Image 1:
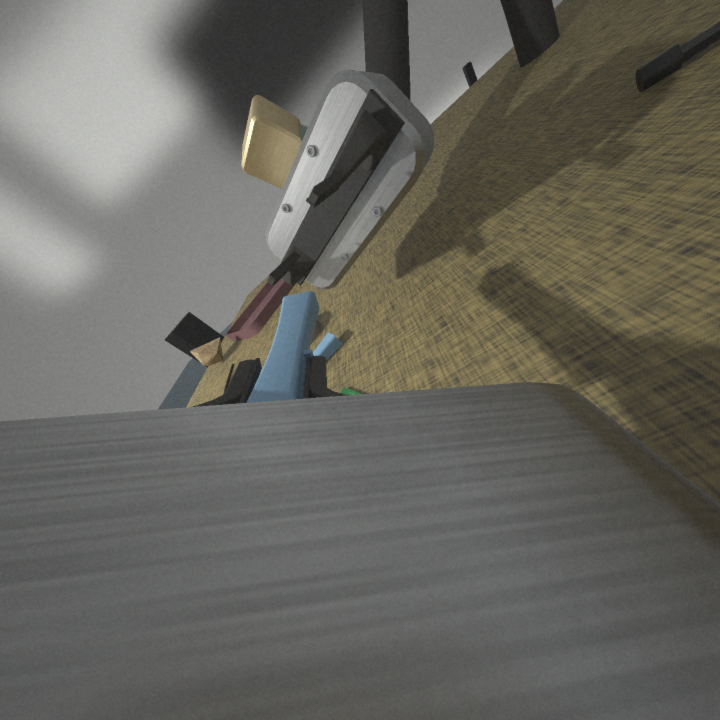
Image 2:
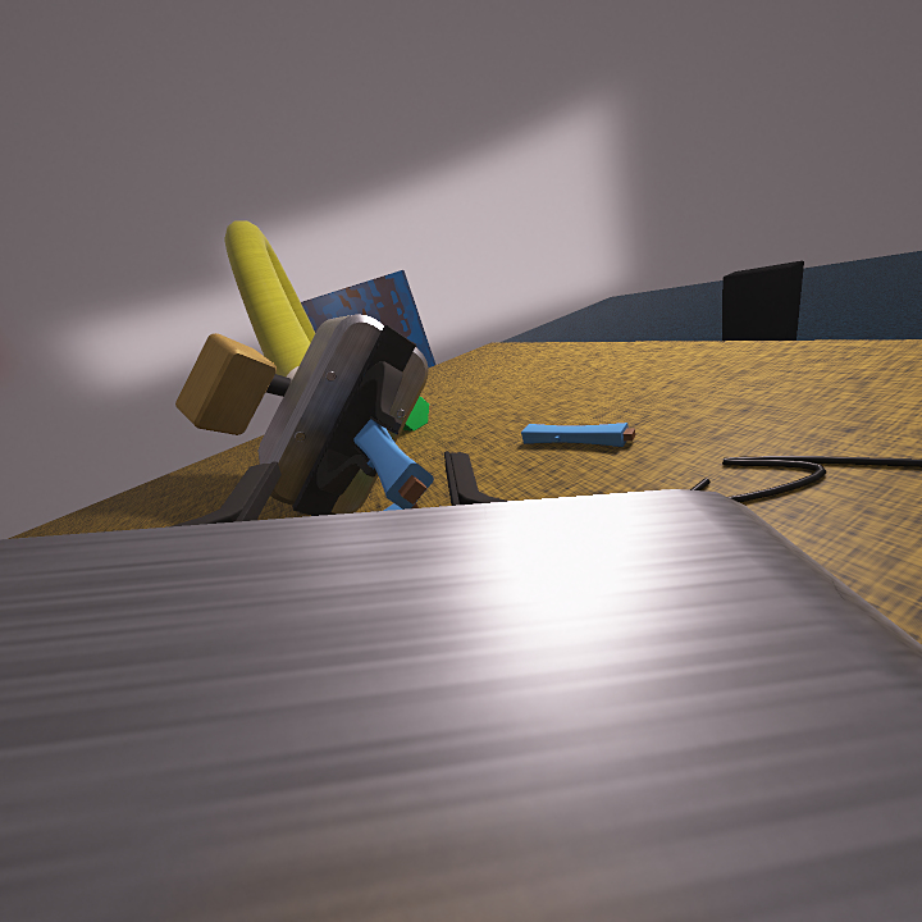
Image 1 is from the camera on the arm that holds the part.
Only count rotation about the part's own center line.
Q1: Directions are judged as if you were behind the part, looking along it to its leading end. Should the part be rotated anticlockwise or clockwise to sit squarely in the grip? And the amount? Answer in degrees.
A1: 12 deg clockwise
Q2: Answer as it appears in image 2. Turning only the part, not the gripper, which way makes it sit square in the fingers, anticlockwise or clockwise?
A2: Anticlockwise
